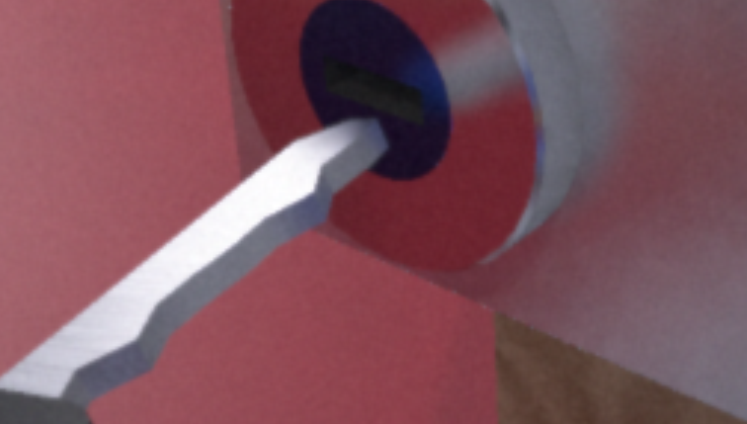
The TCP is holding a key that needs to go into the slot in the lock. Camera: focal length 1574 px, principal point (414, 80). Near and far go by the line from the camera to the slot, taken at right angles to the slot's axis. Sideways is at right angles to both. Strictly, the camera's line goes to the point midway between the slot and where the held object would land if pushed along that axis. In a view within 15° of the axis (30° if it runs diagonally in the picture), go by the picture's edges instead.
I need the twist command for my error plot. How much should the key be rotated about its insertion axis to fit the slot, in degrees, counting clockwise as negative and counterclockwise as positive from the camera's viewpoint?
-19°
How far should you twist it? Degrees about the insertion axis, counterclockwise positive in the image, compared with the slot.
-19
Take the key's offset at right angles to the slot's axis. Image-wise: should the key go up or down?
Up
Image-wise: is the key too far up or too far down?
Too far down
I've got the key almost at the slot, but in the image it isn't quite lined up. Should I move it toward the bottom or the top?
top
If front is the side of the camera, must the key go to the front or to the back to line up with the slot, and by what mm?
To the back, 0.8 mm.
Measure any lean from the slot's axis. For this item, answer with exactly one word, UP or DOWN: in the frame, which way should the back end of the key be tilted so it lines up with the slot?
UP
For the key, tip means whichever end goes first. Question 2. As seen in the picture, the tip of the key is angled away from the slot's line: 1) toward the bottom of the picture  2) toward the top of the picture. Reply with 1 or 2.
2
